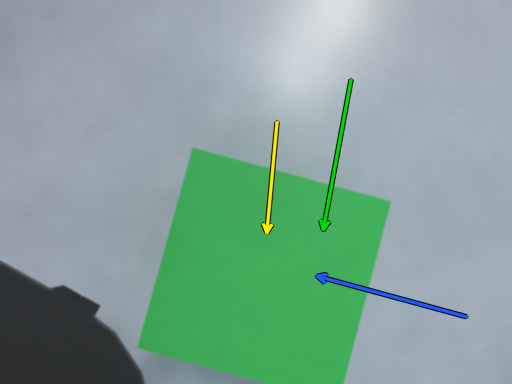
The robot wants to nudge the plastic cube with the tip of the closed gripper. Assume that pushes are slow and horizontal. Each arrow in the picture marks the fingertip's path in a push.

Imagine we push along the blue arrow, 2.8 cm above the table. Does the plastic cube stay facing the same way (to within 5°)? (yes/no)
yes
